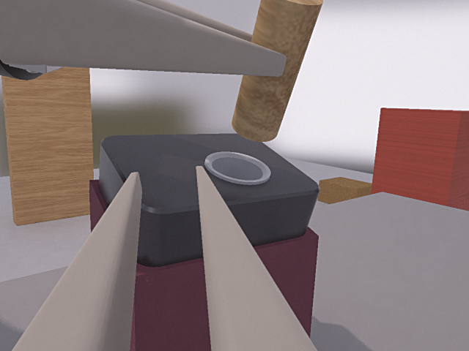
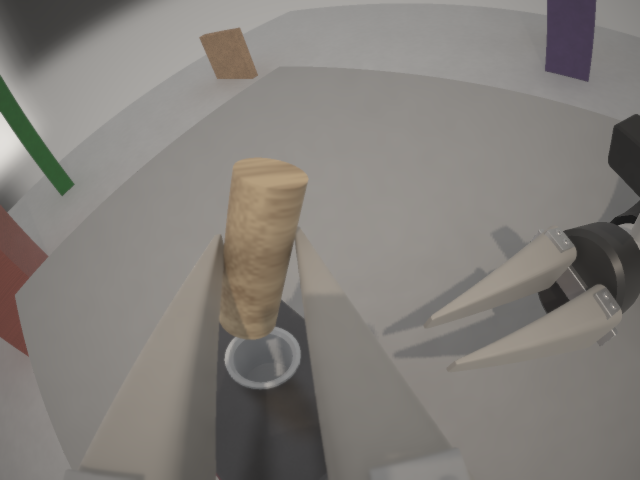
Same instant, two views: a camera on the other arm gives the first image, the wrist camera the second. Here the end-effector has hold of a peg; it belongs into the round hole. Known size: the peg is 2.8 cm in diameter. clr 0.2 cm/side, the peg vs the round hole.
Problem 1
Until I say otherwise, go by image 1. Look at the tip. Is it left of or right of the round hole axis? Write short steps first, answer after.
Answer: Tip at (254, 127), round hole at (238, 165)
Gap along the axis ≈ 25.1 mm
Pushed straight in, it lands at (245, 165)
Its miss has a component of 7.3 px right
Scale that way ≈ 1.64 px/mm
Offset = 7.3 / 1.64 = 4.5 mm
Answer: Right

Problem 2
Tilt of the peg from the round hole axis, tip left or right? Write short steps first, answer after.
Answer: Tip at (254, 127)
50 mm back along its center line: (278, 46)
If it were straight, that would be at (275, 39)
The difference has a component of 4.0 px right
At about 1.94 px/mm, that's 4.0 / 1.94 = 2.1 mm
Its back end leans asin(2.1 / 50) = 2° that way, so its tip points left
Answer: Left

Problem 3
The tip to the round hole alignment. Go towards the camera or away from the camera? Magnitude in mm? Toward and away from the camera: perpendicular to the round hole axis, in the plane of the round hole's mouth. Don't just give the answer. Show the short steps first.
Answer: Image 1: tip at (254, 127), round hole at (238, 165)
Image 2: tip at (247, 317), round hole at (262, 354)
Let g be the gap along the axis, d the offset away from image 1's camera, and s the offset to the right in image 1
s ≈ 4.5 mm
In image 1 it looks 24.3 mm out along the axis: 0.91 g + 0.41 d = 24.3
In image 2 it looks -2.5 mm across the axis (right is positive): -0.98 d + 0.21 s = -2.5
Solving: g = 25.1 mm, d = 3.5 mm
Answer: 3.5 mm towards

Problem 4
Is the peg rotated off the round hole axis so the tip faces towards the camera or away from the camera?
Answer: Away
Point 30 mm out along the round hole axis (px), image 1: (248, 119)
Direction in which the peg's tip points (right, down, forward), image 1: [-0.20, 0.73, 0.66]
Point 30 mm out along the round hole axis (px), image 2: (252, 317)
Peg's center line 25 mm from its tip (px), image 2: (253, 278)
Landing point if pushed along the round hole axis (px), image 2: (255, 348)

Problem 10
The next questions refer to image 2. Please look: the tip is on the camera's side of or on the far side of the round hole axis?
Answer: Far side

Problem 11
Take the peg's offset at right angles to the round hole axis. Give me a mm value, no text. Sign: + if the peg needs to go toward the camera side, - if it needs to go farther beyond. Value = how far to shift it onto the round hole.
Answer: 5.2
